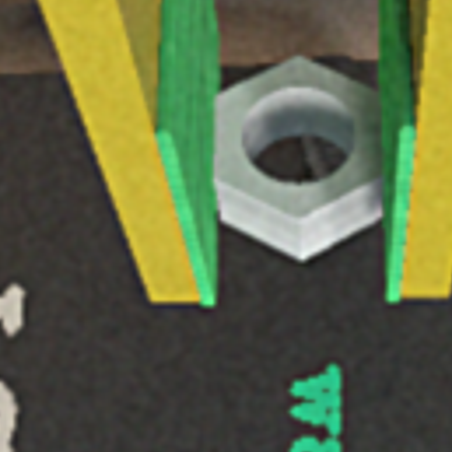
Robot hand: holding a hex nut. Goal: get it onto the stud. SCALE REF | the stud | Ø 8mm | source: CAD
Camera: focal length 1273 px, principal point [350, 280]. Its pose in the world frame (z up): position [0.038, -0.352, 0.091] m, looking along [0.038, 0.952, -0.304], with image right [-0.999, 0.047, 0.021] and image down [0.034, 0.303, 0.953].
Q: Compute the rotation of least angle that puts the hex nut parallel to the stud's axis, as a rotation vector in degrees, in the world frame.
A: [-8, 0, 3]
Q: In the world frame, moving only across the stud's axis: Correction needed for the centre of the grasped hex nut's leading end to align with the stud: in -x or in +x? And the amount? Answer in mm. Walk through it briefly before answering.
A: Move right ≈ 3.8 mm, along [-0.99, 0.00, -0.13]
Move away from the camera ≈ 12.0 mm, along [0.13, 0.00, -0.99]
x: 3.8 × -0.99 + 12.0 × 0.13 = -2.2 mm
Answer: -x, 2.2 mm
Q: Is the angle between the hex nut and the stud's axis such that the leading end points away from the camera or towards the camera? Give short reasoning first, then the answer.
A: Leading end at [301, 179]
10 mm back along its center line: [297, 112]
If it were straight, that would be at [291, 128]
The difference has a component of 16.4 px away from the camera
At about 12.29 px/mm, that's 16.4 / 12.29 = 1.3 mm
Its tail end leans asin(1.3 / 10) = 7° that way, so its leading end points towards the camera
Answer: towards
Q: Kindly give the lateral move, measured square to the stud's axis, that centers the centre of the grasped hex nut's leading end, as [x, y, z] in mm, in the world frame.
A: [-2.2, 0.0, -12.4]
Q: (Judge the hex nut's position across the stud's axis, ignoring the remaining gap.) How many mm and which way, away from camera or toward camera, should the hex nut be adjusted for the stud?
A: 12.0 mm away from the camera.
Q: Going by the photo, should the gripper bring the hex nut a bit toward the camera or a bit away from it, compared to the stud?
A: A bit away from the camera, 12.0 mm.
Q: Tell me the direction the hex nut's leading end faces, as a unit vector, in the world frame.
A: [0.05, 0.99, 0.14]
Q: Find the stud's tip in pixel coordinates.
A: [332, 90]
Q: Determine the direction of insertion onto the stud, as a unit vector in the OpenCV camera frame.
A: [0.04, 0.30, 0.95]
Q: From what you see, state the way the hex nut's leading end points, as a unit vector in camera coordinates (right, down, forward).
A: [0.00, 0.43, 0.90]
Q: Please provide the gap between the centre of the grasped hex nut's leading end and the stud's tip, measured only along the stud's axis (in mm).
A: 9.1 mm
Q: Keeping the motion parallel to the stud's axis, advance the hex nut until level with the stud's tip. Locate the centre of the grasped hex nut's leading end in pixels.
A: [309, 218]
